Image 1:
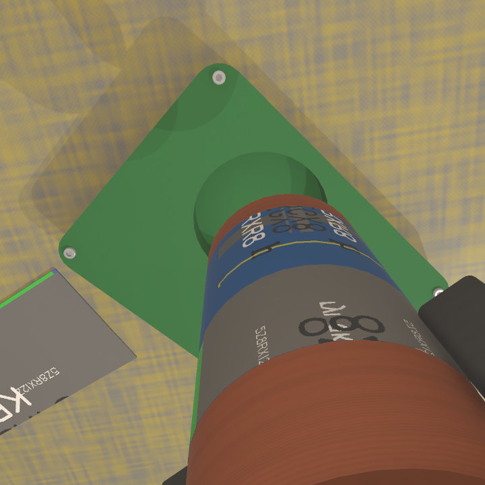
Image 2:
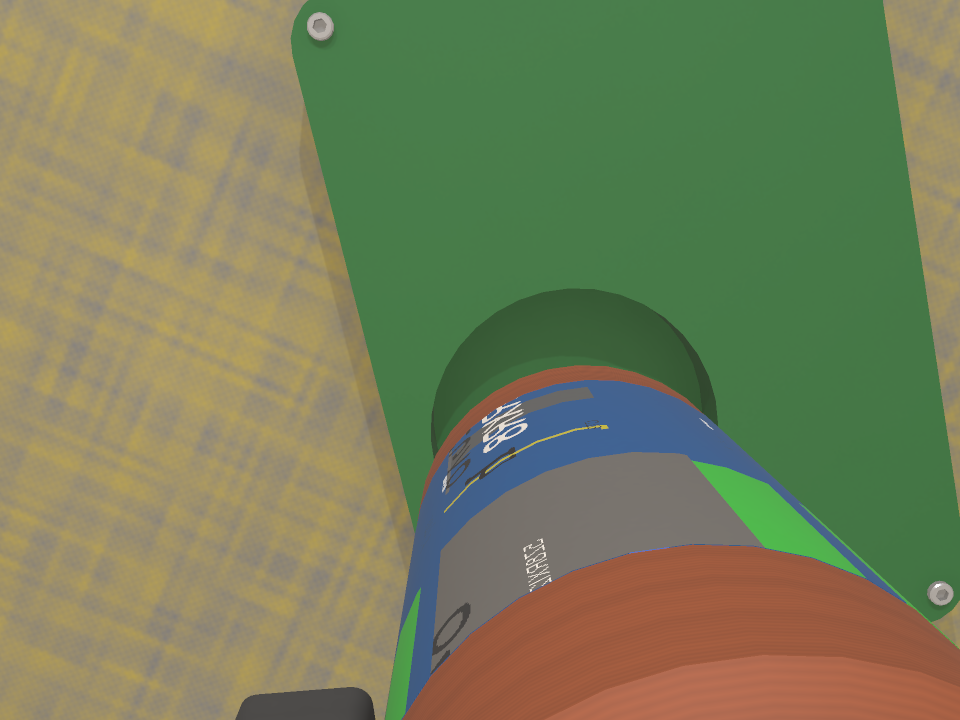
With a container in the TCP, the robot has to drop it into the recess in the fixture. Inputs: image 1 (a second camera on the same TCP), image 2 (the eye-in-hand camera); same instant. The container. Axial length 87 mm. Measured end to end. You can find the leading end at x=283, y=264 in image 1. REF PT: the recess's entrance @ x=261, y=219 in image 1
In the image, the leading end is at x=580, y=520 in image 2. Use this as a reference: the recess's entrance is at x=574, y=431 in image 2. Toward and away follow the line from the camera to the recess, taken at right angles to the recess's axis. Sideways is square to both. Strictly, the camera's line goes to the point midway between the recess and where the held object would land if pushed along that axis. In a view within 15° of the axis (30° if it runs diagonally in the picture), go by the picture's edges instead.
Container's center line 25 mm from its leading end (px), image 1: x=298, y=317
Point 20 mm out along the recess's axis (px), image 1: x=266, y=241
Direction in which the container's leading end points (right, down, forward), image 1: [-0.03, -0.40, 0.92]
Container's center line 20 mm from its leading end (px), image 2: x=603, y=586
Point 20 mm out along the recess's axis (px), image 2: x=588, y=465
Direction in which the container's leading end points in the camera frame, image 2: [-0.01, -0.17, 0.99]
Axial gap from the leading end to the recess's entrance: 42 mm
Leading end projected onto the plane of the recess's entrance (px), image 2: x=552, y=435
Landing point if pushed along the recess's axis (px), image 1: x=268, y=212
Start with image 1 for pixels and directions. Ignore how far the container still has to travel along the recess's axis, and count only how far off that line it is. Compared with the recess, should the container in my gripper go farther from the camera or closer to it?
It should go farther from the camera.
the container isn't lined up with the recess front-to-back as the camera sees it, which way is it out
forward, toward the camera
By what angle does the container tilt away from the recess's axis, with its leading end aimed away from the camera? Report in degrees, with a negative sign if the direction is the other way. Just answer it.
-0.1
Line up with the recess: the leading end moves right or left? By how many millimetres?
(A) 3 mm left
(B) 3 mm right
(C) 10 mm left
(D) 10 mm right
A
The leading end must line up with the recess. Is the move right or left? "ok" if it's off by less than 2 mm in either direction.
Left
